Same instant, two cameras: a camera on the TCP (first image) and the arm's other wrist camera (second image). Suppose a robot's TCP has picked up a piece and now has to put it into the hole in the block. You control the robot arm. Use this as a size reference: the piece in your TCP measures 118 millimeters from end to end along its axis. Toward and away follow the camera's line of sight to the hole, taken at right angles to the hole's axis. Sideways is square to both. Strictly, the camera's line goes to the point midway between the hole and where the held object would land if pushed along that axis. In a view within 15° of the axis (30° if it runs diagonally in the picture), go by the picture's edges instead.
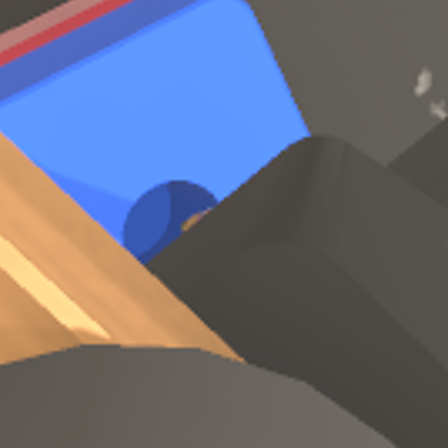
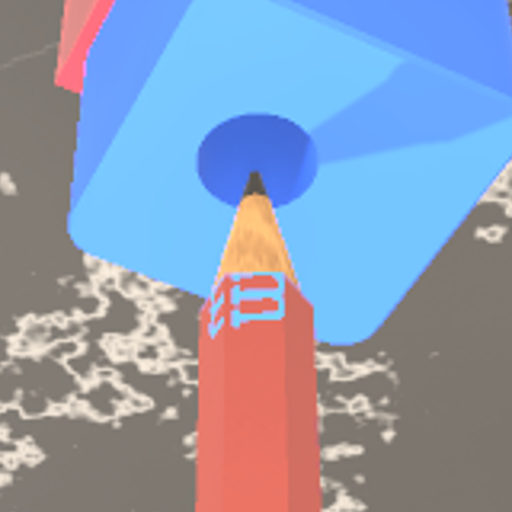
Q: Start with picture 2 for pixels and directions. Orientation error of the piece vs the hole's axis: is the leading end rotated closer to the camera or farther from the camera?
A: closer
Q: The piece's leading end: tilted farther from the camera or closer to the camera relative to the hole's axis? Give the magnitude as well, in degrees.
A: closer, 3°
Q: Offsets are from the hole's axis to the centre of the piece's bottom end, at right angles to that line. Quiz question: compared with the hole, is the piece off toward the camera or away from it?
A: Away from it
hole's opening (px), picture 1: (175, 235)
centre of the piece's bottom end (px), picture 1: (184, 226)
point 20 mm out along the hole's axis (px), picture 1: (232, 263)
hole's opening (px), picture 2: (257, 163)
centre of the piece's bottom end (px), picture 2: (255, 174)
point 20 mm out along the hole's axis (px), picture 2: (259, 309)
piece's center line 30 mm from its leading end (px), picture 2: (257, 417)
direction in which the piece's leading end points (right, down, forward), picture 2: [0.01, -0.75, 0.66]
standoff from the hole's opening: 0.2 mm
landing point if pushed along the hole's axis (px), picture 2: (254, 173)
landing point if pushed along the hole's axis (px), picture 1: (184, 226)
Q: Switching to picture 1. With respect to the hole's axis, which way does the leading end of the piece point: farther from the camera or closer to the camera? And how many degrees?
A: 0°
